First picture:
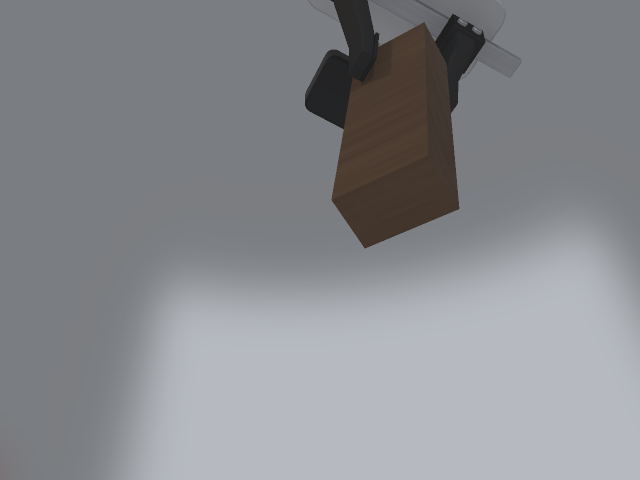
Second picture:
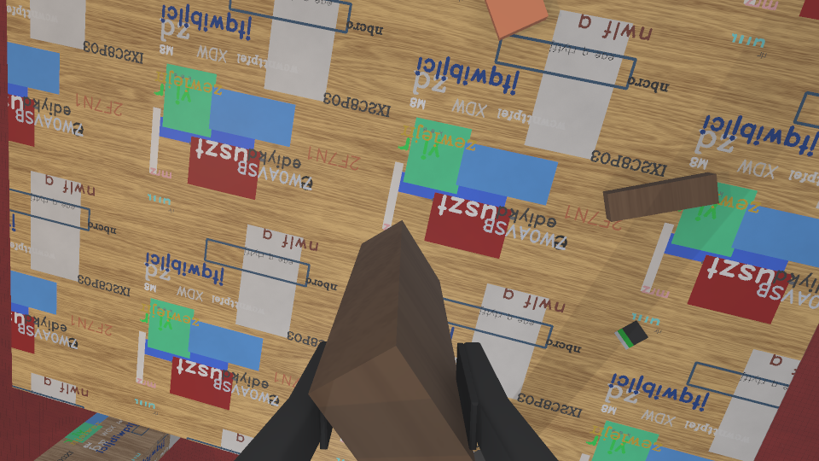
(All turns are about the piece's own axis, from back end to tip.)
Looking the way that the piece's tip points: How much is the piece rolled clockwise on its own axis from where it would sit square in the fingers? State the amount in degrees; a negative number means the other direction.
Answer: -31
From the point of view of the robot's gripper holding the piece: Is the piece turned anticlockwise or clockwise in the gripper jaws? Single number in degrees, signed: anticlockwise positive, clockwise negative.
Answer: 31
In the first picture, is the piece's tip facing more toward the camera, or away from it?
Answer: toward
